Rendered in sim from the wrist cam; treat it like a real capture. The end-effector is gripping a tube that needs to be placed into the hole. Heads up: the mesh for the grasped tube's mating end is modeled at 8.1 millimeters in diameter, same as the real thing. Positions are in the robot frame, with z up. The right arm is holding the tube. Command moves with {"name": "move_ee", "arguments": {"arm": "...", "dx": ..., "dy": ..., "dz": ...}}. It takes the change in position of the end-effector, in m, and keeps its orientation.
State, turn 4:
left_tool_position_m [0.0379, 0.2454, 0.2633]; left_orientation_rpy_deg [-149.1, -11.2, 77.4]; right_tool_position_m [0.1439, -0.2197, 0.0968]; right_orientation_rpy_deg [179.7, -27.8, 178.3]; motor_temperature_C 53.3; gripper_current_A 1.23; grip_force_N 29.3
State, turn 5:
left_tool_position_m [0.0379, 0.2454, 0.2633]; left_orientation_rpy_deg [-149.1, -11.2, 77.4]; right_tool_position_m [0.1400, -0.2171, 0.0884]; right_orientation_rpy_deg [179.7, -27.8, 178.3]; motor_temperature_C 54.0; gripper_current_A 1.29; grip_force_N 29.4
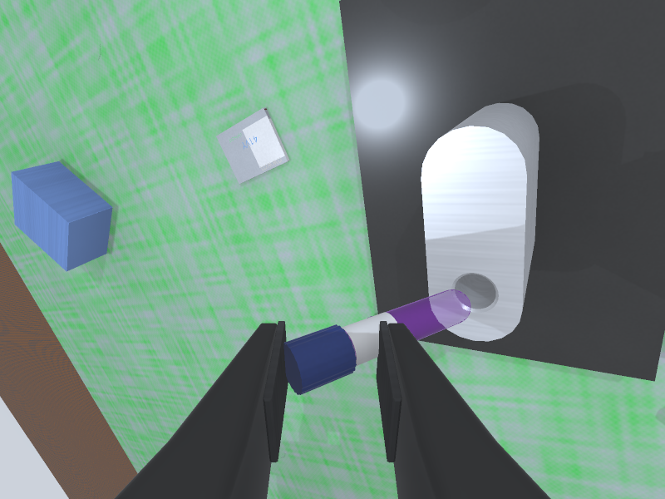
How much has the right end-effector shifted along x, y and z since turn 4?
[-0.0039, 0.0026, -0.0084]
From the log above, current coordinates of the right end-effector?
[0.1400, -0.2171, 0.0884]
